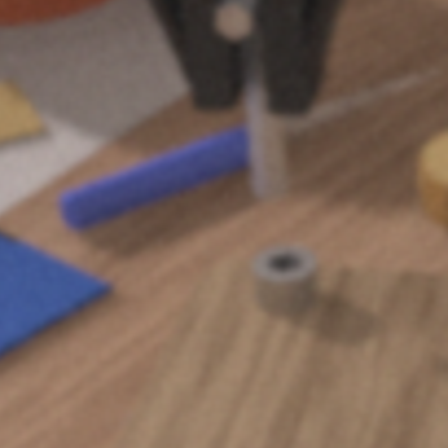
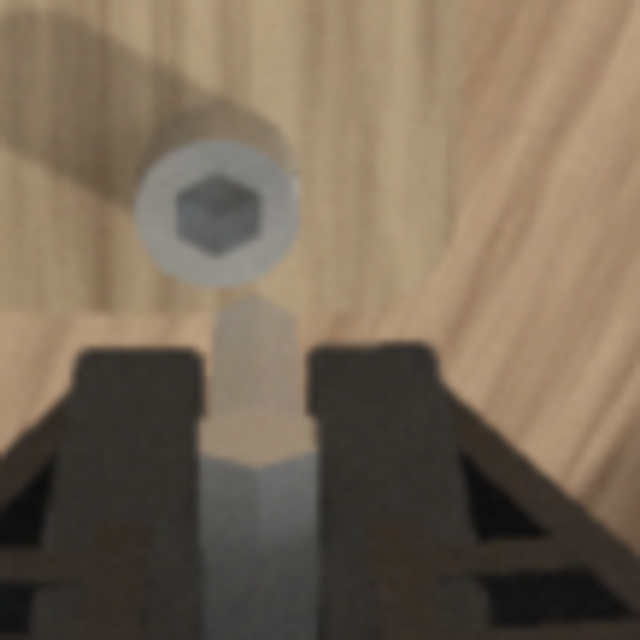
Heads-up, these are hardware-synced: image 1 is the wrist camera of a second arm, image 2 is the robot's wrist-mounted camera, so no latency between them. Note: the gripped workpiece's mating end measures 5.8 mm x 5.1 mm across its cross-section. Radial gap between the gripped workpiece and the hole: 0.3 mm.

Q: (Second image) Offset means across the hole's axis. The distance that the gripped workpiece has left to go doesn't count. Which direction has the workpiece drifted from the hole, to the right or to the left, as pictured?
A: It has drifted to the right.
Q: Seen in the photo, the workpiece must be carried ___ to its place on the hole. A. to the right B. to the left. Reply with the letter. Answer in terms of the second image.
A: B
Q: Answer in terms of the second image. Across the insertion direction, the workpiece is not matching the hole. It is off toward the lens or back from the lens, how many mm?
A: Back from the lens, 3.2 mm.
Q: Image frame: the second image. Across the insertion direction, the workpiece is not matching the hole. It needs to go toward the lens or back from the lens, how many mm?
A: Toward the lens, 3.2 mm.
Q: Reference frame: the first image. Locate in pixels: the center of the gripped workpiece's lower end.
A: (271, 193)
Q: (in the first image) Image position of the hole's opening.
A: (284, 262)
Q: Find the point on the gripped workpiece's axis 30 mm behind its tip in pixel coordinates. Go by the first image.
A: (258, 29)
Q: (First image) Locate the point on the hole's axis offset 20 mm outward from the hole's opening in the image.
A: (276, 159)
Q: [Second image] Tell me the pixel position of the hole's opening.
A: (217, 215)
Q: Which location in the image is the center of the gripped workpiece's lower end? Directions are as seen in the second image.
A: (254, 332)
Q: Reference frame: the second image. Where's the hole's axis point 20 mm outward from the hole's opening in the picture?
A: (215, 346)
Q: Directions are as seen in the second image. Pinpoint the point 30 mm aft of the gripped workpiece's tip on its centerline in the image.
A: (259, 588)
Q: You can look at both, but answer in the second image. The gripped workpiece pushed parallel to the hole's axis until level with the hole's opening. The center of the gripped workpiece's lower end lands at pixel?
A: (253, 257)
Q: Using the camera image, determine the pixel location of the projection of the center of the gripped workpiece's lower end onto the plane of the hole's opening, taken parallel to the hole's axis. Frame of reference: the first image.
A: (275, 251)
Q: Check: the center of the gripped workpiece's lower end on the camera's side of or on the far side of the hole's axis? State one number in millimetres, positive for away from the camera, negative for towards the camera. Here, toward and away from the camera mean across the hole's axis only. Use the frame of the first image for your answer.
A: 3.7
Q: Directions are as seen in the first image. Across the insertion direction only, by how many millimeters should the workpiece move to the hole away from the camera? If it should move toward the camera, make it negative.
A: -3.7 mm
